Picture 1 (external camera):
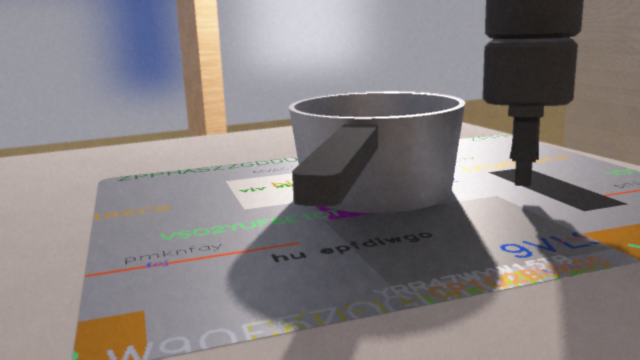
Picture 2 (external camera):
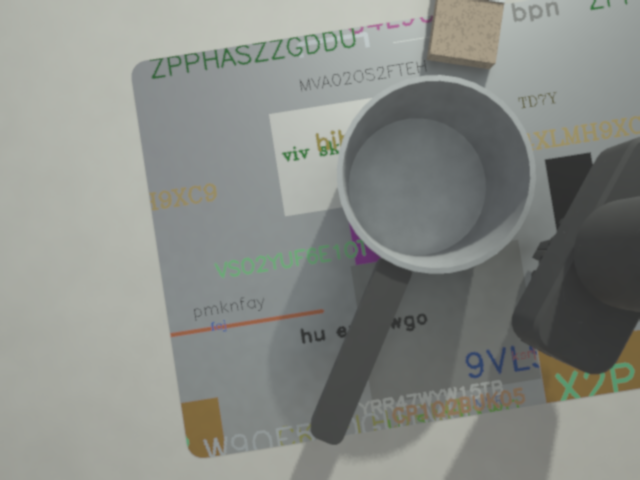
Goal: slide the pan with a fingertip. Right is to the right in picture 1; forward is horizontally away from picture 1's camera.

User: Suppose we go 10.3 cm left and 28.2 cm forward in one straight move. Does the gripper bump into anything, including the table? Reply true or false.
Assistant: true
